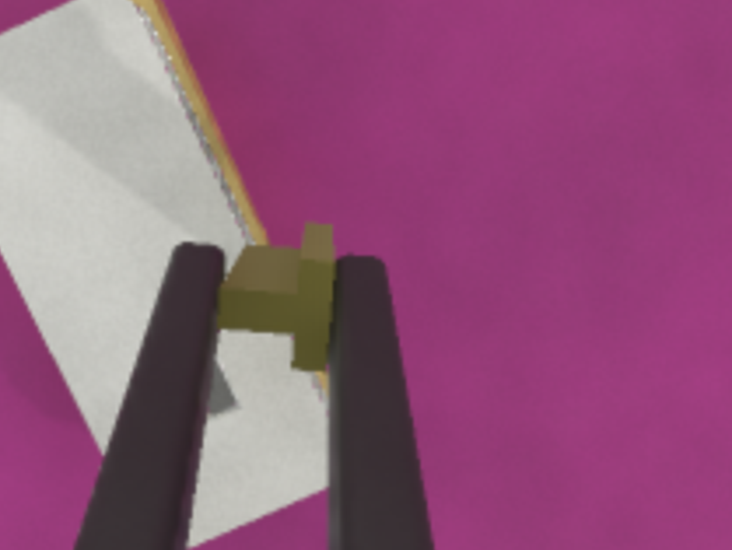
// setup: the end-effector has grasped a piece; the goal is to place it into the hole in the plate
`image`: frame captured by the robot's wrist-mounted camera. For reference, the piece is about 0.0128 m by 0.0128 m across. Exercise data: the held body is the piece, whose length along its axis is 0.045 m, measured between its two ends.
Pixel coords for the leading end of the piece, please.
[286, 263]
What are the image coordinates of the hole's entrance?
[180, 385]
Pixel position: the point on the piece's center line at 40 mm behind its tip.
[276, 305]
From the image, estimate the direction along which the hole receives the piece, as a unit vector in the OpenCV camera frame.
[-0.02, -0.15, 0.99]
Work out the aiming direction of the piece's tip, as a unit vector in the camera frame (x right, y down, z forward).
[0.00, -0.16, 0.99]
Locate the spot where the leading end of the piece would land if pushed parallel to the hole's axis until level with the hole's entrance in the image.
[286, 262]
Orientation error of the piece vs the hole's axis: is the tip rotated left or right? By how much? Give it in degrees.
right, 1 degree
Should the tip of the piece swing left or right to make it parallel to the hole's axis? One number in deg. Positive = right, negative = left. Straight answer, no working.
-1
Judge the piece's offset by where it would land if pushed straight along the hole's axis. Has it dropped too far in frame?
No
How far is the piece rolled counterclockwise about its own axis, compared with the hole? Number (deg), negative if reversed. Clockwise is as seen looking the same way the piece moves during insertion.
-29
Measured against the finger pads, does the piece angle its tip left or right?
right
